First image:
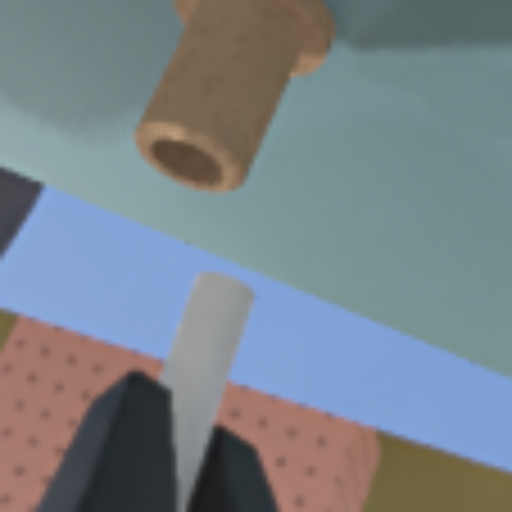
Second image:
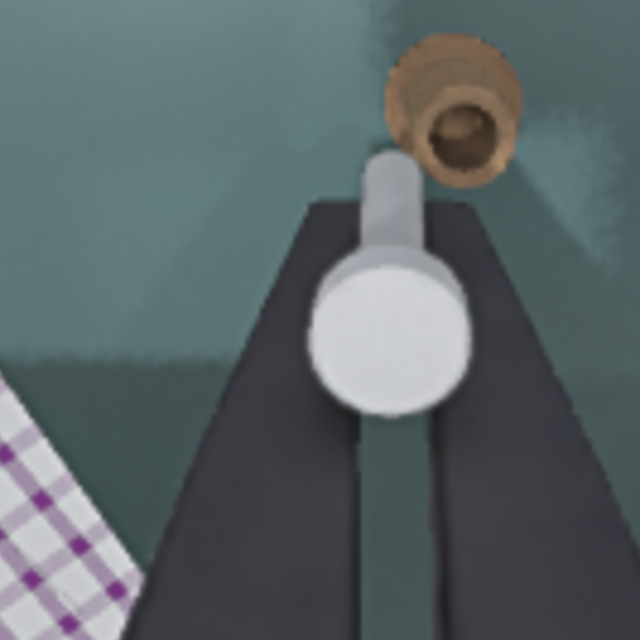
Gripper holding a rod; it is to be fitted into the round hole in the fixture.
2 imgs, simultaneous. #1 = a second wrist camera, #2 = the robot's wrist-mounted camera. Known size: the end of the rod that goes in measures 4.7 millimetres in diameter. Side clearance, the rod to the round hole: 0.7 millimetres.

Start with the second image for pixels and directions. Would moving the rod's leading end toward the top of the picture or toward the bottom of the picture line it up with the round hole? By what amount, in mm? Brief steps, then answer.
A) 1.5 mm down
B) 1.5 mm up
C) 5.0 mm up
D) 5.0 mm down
Tip at (392, 178), round hole at (464, 137)
Gap along the axis ≈ 7.3 mm
Pushed straight in, it lands at (389, 155)
Its miss has a component of 17.1 px toward the bottom of the picture
Scale that way ≈ 11.15 px/mm
Offset = 17.1 / 11.15 = 1.5 mm
Answer: B
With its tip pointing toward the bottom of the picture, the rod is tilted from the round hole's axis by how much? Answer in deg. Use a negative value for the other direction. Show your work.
Tip at (392, 178)
30 mm back along its center line: (390, 336)
If it were straight, that would be at (407, 305)
The difference has a component of 30.6 px toward the bottom of the picture
At about 15.09 px/mm, that's 30.6 / 15.09 = 2.0 mm
Its rear end leans asin(2.0 / 30) = 4° that way, so its tip points toward the top of the picture
Answer: -4
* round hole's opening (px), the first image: (187, 162)
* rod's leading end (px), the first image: (225, 287)
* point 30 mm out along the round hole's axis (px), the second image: (499, 245)
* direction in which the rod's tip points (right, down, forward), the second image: [0.01, -0.22, 0.97]
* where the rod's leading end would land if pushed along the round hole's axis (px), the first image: (260, 205)
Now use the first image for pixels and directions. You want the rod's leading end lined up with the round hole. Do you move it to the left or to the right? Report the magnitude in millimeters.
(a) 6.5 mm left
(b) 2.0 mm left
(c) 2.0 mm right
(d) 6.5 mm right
a
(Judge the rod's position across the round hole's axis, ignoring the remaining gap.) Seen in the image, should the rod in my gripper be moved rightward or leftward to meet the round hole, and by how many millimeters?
Leftward, 6.5 mm
